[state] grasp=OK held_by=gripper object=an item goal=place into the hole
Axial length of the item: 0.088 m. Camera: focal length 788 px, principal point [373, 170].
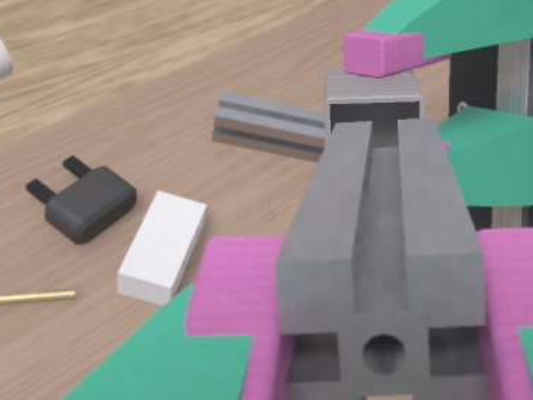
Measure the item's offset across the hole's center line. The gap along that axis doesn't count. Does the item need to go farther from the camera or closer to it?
Farther from the camera, by 1.3 mm.
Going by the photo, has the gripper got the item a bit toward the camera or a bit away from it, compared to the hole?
A bit toward the camera, 1.3 mm.
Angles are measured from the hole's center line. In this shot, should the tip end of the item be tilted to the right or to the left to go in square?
It should be tilted to the left.
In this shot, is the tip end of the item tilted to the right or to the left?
It's tilted to the right.
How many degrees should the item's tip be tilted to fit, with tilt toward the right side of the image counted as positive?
-3°
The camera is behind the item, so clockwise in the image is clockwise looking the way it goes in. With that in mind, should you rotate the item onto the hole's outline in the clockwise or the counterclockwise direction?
Rotate it in the clockwise direction.
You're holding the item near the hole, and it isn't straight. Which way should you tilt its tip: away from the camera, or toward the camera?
toward
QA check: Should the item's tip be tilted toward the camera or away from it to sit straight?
The tip should be tilted 8° toward the camera.
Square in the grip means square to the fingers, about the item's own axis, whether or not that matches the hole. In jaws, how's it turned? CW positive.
-2°
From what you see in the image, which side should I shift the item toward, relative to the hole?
The left
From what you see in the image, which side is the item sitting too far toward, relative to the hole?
The right
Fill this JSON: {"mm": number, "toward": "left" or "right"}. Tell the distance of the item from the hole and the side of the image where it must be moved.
{"mm": 1.7, "toward": "left"}
